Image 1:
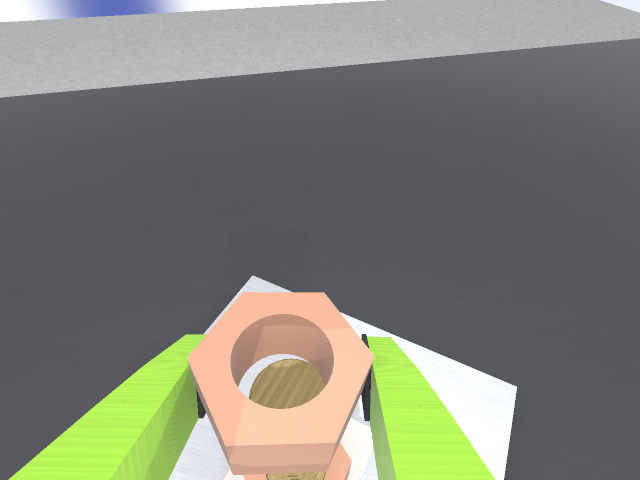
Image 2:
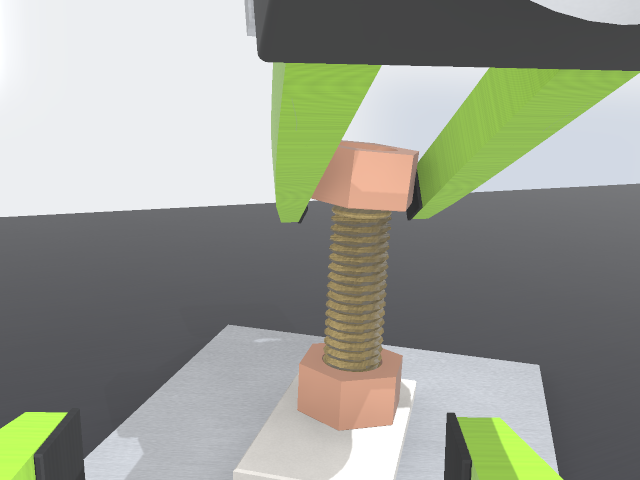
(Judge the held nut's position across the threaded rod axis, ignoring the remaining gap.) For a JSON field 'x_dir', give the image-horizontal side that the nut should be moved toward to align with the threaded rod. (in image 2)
right
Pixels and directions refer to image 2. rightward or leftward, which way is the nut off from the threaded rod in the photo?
leftward
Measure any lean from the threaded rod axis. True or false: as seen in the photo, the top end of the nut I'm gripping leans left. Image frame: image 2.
False
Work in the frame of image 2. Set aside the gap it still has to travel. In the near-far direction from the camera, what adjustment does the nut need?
Move it farther from the camera.
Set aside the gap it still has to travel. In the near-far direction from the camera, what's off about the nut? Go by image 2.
It's too near the camera.
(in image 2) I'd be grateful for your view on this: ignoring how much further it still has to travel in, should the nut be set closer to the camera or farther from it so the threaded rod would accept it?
farther
